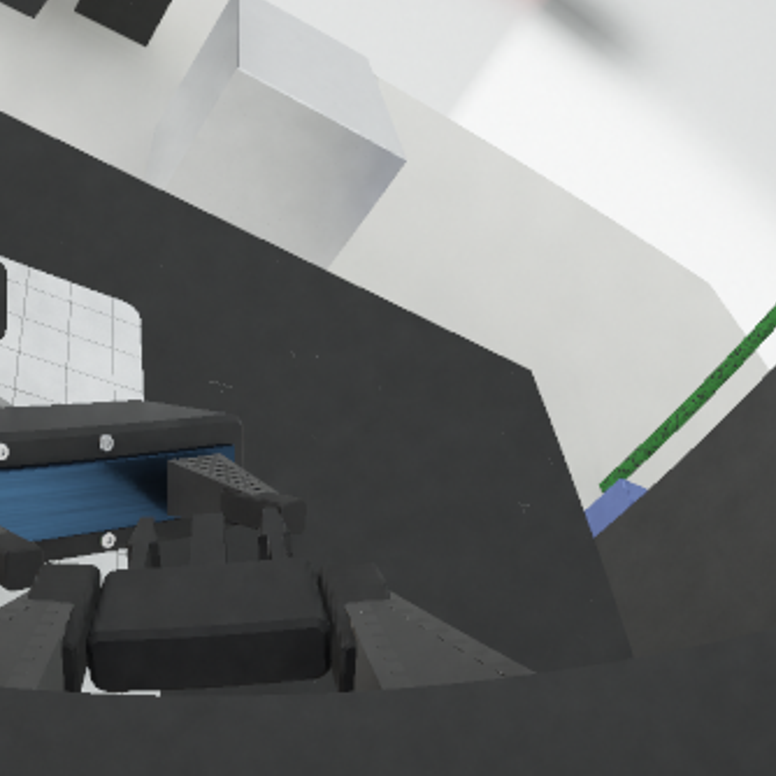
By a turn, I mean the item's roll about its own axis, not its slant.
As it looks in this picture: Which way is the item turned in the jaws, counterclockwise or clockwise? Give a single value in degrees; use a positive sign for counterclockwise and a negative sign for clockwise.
5
